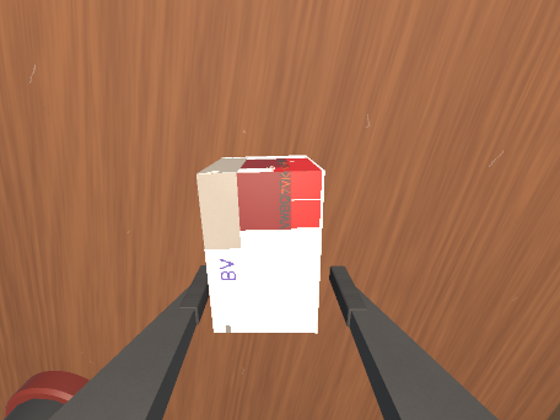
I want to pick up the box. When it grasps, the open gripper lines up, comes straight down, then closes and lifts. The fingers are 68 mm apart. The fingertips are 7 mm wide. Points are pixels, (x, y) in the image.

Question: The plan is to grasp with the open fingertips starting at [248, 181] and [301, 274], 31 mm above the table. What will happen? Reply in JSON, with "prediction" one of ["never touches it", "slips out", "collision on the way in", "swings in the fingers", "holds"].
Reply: {"prediction": "collision on the way in"}
